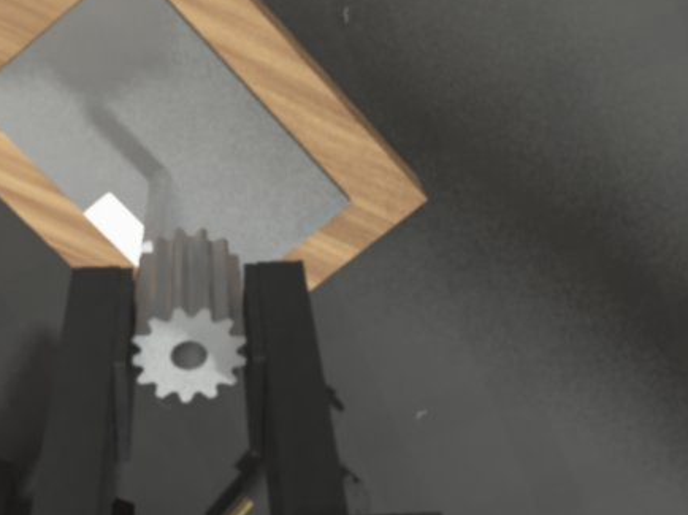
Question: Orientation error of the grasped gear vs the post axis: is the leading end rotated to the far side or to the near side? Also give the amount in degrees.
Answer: Near side, 7°

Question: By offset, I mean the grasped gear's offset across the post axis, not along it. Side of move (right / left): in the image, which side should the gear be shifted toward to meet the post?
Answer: Left

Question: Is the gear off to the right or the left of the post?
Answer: It's off to the right.

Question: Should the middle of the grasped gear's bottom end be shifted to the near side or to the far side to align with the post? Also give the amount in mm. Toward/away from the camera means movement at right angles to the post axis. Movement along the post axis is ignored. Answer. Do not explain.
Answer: Far side, 5 mm

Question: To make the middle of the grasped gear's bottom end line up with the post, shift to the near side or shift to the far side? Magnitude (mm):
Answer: Far side, 5 mm

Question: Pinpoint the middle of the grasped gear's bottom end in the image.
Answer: (188, 271)

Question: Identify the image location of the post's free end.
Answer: (152, 252)

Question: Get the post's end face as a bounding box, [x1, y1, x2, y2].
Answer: [139, 240, 165, 263]

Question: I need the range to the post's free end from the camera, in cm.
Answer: 21.1 cm

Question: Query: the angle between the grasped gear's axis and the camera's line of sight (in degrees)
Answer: 37°

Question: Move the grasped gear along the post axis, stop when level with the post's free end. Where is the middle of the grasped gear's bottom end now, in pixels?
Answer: (190, 233)

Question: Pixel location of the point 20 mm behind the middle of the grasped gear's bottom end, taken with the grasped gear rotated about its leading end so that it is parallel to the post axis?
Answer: (185, 332)
